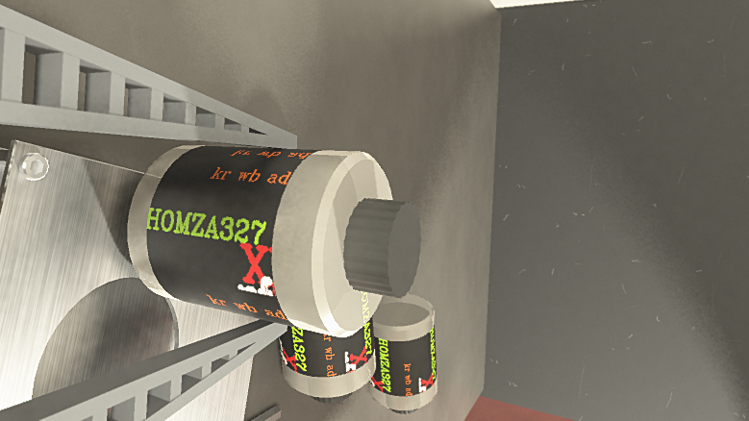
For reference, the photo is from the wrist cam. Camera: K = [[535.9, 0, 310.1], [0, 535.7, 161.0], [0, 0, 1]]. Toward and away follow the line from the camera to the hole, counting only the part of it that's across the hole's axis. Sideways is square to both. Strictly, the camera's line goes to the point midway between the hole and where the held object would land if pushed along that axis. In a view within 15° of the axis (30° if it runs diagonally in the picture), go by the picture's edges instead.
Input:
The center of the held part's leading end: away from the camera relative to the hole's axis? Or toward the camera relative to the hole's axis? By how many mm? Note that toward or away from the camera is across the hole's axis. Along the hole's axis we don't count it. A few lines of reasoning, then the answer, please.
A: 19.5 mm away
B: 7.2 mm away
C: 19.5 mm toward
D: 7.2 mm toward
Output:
Leading end at (182, 220), hole at (115, 367)
Gap along the axis ≈ 2.8 mm
Pushed straight in, it lands at (176, 219)
Its miss has a component of 16.2 px away from the camera
Scale that way ≈ 2.25 px/mm
Offset = 16.2 / 2.25 = 7.2 mm
Answer: B
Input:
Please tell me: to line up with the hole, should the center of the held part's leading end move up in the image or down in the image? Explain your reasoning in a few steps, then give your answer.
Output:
Leading end at (182, 220), hole at (115, 367)
Gap along the axis ≈ 2.8 mm
Pushed straight in, it lands at (176, 219)
Its miss has a component of 157.1 px up in the image
Scale that way ≈ 3.28 px/mm
Offset = 157.1 / 3.28 = 47.9 mm
Answer: down
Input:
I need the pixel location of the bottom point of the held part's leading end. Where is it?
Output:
(162, 289)
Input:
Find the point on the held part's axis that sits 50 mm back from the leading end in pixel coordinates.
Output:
(312, 237)
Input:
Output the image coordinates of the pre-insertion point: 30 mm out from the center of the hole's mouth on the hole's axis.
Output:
(191, 392)
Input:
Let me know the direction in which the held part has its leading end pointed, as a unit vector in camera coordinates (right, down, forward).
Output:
[-0.87, -0.04, 0.50]
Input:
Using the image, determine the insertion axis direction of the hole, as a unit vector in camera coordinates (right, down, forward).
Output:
[-0.87, -0.04, 0.50]
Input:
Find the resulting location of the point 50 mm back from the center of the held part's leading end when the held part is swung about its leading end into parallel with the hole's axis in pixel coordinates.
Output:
(312, 237)
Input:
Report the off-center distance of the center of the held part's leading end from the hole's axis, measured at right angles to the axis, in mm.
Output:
48.5 mm
